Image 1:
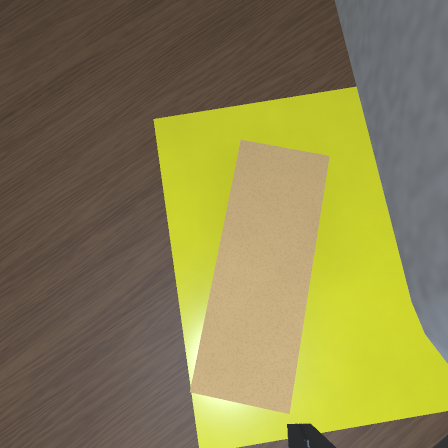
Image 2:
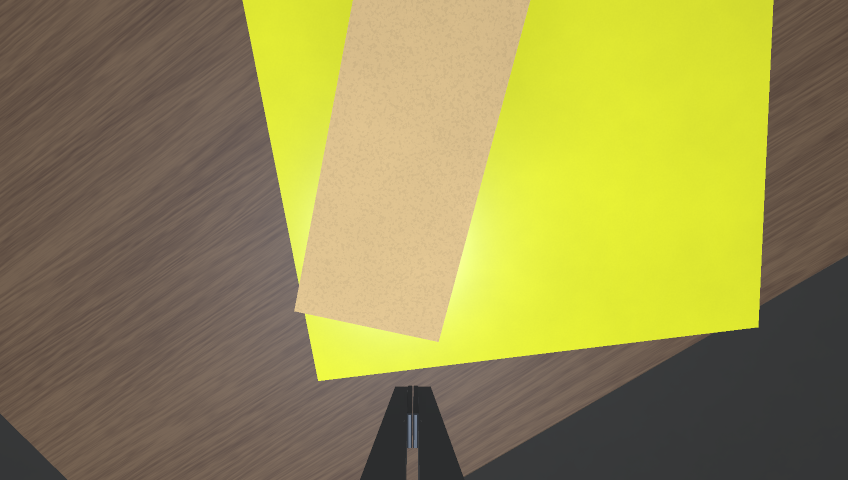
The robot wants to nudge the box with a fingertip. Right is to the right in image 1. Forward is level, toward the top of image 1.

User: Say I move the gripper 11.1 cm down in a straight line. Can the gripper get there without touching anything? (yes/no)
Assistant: no
